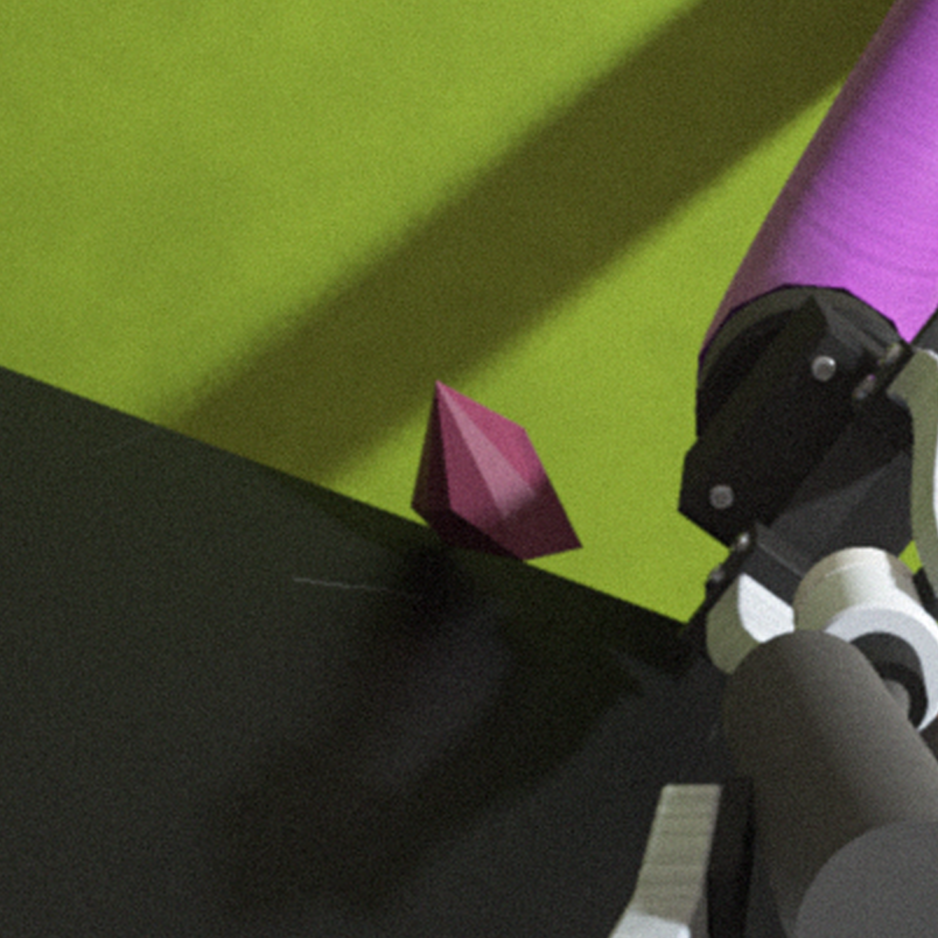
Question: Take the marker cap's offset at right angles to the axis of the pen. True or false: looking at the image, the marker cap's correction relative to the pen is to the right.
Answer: True
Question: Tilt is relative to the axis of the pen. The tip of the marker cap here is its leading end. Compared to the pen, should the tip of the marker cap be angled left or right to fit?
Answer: Right.
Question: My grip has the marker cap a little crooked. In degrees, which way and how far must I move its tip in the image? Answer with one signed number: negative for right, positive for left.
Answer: -6°
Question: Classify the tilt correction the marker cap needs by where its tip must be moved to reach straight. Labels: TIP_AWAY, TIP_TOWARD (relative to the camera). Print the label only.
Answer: TIP_TOWARD
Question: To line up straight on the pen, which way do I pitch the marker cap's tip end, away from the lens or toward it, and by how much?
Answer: Toward the lens, 2°
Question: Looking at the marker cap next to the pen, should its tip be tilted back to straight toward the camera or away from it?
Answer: Its tip should be tilted back toward the camera.
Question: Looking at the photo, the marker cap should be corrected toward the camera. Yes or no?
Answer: No
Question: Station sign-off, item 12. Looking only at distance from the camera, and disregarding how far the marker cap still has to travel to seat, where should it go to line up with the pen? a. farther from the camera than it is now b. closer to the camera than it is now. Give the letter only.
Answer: a
